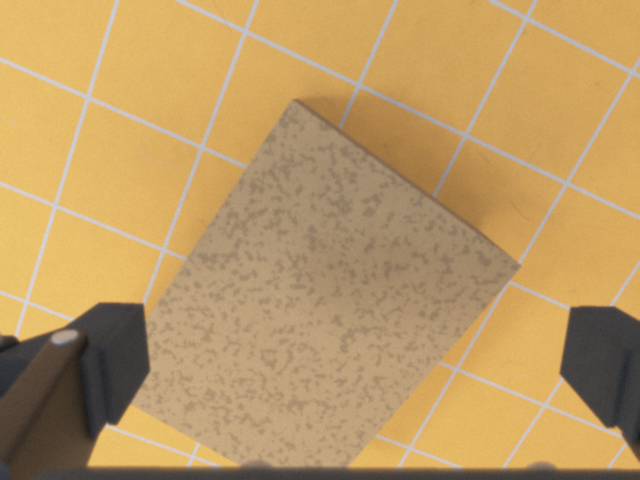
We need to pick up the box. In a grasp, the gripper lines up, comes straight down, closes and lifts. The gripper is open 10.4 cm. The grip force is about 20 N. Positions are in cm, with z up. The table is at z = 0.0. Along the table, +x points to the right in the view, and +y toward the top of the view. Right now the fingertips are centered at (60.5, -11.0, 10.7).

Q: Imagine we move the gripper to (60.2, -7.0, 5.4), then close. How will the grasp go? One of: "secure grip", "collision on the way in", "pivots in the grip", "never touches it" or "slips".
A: never touches it
